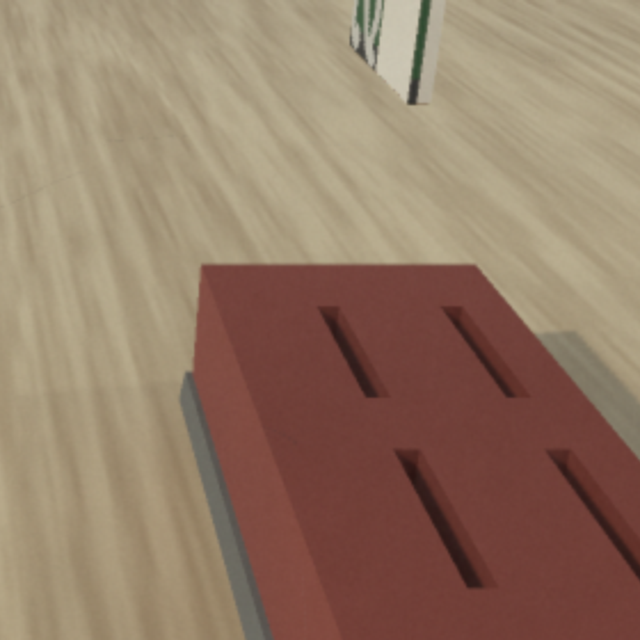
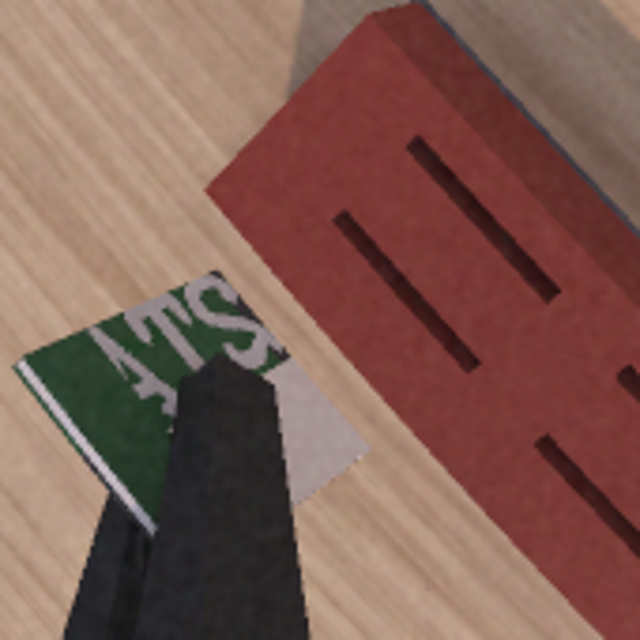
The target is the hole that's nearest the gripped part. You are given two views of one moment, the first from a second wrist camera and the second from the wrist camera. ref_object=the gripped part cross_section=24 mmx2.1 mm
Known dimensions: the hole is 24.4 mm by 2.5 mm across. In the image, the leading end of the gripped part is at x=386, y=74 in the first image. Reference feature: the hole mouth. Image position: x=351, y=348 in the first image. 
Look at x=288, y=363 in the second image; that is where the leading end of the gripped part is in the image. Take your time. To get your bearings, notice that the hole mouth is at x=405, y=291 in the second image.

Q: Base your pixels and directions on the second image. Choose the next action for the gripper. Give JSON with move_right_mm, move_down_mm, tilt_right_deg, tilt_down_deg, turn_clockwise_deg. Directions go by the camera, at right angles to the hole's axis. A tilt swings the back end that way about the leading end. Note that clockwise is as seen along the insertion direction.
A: {"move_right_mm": 0.1, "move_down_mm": -0.1, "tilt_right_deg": 0, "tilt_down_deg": 0, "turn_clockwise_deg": 0}
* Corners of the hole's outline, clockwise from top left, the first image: x=316, y=306, x=339, y=306, x=391, y=397, x=365, y=397
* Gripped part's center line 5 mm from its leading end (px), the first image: x=394, y=19
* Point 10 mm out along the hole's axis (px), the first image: x=363, y=256
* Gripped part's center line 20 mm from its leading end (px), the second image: x=180, y=427
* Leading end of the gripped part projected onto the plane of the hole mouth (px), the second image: x=405, y=291
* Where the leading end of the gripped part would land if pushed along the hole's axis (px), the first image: x=350, y=349
